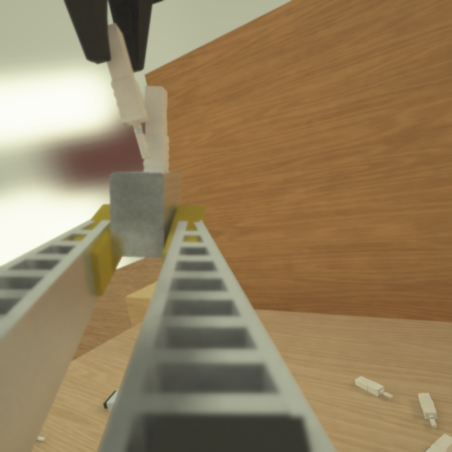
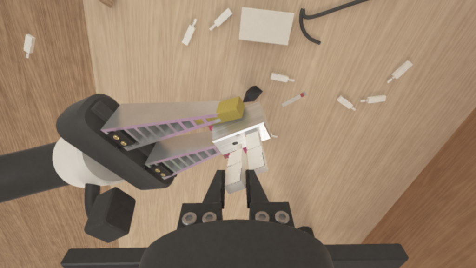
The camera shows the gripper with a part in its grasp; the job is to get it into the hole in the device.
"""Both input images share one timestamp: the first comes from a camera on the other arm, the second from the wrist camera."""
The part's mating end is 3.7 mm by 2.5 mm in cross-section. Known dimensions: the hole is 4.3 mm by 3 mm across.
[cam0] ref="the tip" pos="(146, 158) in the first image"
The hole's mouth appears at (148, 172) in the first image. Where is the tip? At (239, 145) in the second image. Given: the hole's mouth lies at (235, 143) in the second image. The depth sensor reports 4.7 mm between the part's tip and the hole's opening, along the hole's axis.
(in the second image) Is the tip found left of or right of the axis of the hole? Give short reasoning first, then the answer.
Tip at (239, 145), hole at (235, 143)
Gap along the axis ≈ 4.7 mm
Pushed straight in, it lands at (239, 140)
Its miss has a component of 4.3 px right
Scale that way ≈ 1.42 px/mm
Offset = 4.3 / 1.42 = 3.0 mm
Final answer: Right
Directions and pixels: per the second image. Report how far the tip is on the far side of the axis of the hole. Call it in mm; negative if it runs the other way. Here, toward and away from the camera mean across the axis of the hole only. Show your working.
The second image: tip at (239, 145), hole at (235, 143)
The first image: tip at (146, 158), hole at (148, 172)
Let g be the gap along the axis, d the offset away from the second image's camera, and s the offset to the right in the second image
s ≈ 3.0 mm
In the second image it looks 1.5 mm out along the axis: 0.71 g + 0.7 d - 0.01 s = 1.5
In the first image it looks 4.8 mm out along the axis: 1.0 g + 0.01 s = 4.8
Solving: g = 4.8 mm, d = -2.7 mm
Final answer: -2.7
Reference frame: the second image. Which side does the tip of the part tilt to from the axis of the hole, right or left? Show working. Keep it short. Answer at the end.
Tip at (239, 145)
30 mm back along its center line: (236, 173)
If it were straight, that would be at (243, 182)
The difference has a component of 6.1 px left
At about 1.75 px/mm, that's 6.1 / 1.75 = 3.5 mm
Its tail end leans asin(3.5 / 30) = 7° that way, so its tip points right
Final answer: Right
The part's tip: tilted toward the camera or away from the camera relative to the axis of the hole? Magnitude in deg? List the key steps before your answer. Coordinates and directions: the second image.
If it were straight, the part would be seen about 46° from end-on
It's seen about 32° from end-on
Its tail end leans 46 - 32 = 14° toward the camera, so its tip points away from the camera
Final answer: 14° away
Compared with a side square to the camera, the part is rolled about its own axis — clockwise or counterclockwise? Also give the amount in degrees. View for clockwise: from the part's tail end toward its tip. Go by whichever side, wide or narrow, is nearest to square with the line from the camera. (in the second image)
Unclear from this view: somewhere between 0° and 63° counterclockwise. I'd look again from closer, or from another side.
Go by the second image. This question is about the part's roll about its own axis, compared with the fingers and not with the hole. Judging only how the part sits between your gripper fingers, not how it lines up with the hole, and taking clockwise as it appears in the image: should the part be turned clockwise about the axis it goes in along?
Yes
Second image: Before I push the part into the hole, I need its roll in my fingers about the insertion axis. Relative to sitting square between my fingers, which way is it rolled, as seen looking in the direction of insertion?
Counterclockwise
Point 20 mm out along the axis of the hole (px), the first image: (147, 109)
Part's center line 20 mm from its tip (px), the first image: (129, 98)
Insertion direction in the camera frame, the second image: [-0.06, -0.69, 0.72]
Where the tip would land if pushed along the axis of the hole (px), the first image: (146, 172)
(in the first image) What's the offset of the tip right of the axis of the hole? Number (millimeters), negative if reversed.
-0.5
